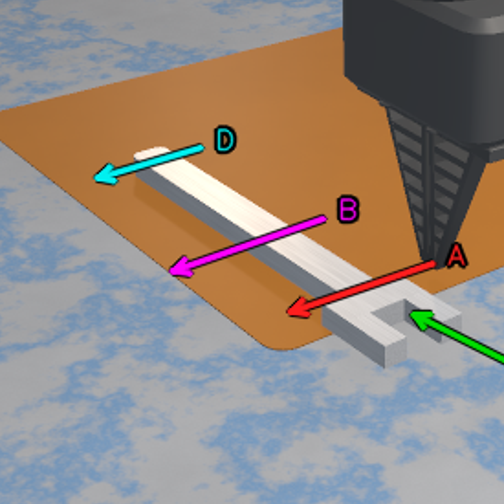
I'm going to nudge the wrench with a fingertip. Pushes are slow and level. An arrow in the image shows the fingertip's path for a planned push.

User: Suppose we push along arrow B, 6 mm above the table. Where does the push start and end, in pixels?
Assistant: From [323, 218] to [173, 271]

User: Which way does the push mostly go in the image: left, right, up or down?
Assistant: left

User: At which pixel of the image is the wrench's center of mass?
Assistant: [282, 247]

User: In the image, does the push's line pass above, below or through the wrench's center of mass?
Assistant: Above it

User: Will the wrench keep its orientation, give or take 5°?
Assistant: No.
